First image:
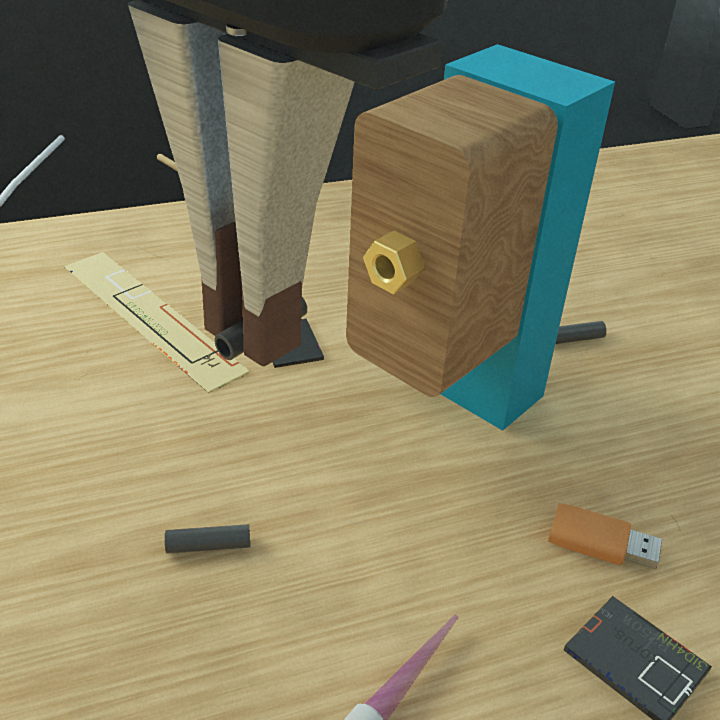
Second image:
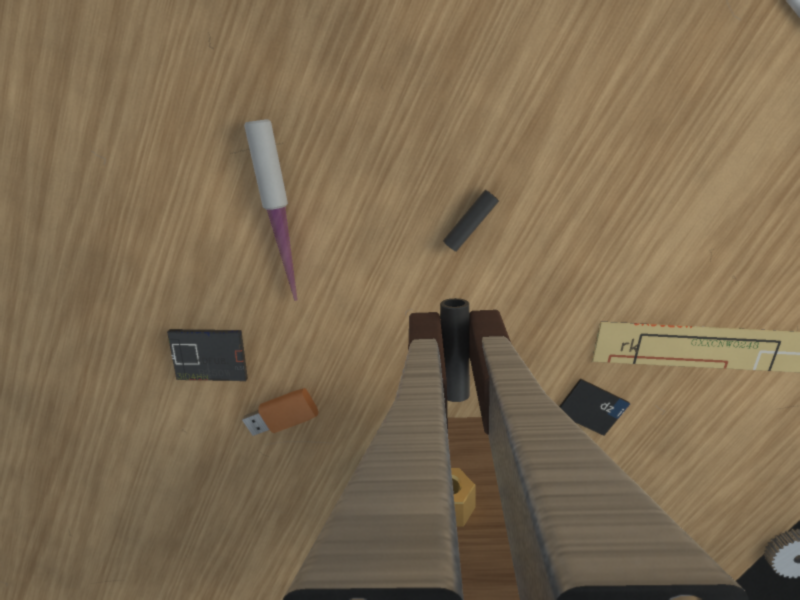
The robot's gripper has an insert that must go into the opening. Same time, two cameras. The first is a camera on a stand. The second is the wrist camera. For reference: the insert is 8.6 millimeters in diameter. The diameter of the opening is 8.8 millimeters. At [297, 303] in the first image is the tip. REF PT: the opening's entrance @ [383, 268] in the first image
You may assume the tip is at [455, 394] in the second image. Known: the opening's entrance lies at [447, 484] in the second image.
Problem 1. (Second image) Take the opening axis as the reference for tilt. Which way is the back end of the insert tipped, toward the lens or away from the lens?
Away from the lens
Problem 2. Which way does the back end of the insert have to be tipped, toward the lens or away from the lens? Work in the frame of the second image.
Toward the lens
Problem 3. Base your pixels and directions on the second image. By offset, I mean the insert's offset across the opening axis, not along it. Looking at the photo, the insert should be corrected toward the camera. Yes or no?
No
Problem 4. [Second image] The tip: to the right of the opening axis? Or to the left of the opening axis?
right
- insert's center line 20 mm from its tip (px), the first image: [250, 331]
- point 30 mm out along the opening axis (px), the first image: [321, 303]
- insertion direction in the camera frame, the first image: [0.67, -0.44, 0.60]
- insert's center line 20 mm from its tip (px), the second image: [455, 336]
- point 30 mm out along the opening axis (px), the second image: [445, 410]
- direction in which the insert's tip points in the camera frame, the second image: [0.05, 0.94, 0.35]
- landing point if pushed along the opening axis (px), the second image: [457, 488]
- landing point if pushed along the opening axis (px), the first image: [376, 259]
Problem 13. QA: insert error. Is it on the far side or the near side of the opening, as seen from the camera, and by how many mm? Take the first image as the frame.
Far side, 1 mm
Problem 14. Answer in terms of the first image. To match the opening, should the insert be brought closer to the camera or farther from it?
Closer
